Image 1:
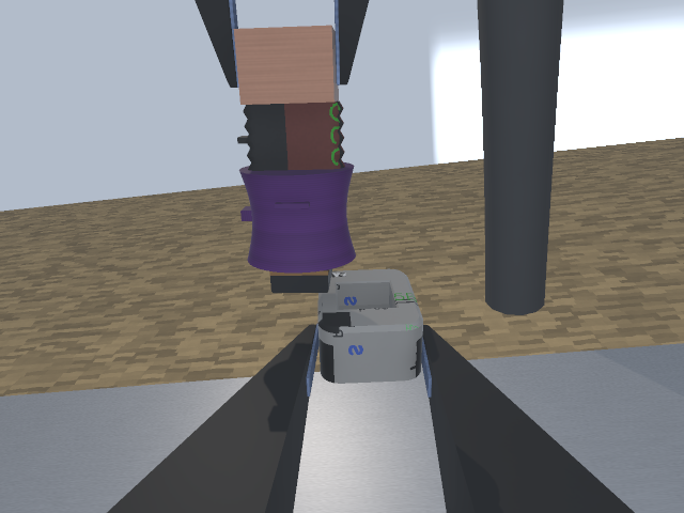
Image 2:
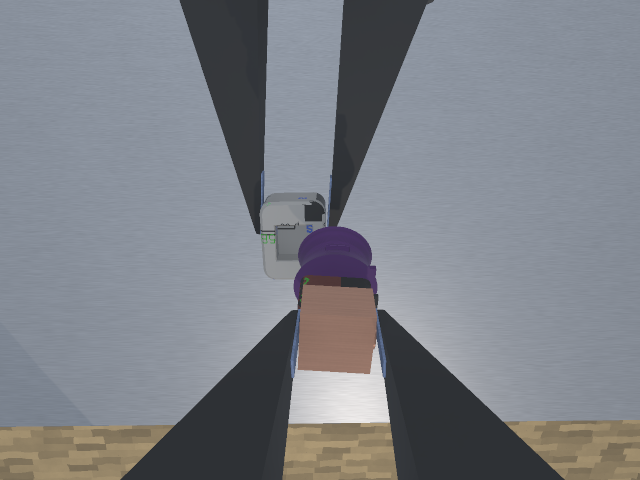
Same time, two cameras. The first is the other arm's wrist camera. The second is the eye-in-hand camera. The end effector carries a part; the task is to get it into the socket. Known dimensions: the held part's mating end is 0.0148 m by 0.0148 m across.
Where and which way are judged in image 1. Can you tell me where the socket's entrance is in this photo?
[365, 294]
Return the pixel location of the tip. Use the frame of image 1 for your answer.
[303, 282]
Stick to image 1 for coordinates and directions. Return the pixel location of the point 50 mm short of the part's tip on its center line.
[292, 87]
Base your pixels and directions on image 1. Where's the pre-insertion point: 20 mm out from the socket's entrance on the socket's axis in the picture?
[365, 225]
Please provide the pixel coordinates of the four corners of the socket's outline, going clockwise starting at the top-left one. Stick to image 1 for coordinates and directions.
[336, 282], [389, 280], [396, 306], [338, 309]
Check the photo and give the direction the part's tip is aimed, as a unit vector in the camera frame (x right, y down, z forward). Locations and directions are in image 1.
[0.03, 0.95, 0.32]
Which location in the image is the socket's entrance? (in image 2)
[294, 243]
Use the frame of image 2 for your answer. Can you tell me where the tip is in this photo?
[334, 248]
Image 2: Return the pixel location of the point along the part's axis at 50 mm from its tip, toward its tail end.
[335, 319]
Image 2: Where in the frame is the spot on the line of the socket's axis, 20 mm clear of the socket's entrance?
[289, 262]
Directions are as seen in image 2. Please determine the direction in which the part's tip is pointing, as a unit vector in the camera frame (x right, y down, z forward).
[0.02, -0.42, 0.91]
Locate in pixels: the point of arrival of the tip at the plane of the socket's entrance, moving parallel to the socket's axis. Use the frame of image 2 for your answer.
[334, 244]
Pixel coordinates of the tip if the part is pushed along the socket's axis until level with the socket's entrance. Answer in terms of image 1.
[304, 294]
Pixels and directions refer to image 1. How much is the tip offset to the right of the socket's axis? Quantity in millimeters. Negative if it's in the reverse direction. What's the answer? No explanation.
-16.7
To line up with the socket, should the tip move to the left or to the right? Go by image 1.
right
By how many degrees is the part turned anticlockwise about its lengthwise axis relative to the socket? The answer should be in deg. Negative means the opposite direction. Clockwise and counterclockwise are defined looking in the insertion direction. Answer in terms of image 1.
-5
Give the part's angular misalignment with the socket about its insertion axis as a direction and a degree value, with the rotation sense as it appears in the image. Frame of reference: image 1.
clockwise 5 deg
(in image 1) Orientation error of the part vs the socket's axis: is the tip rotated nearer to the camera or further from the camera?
nearer
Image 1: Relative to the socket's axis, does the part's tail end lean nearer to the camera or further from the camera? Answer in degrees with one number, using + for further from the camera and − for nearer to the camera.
5
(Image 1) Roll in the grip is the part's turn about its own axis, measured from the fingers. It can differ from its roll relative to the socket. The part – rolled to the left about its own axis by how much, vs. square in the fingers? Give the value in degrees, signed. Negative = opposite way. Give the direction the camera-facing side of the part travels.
5
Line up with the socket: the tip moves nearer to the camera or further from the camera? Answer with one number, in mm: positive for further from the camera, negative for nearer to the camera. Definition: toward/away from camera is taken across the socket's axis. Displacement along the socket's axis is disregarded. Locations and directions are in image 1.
-0.7
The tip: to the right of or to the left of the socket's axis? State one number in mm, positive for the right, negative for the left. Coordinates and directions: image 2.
16.6
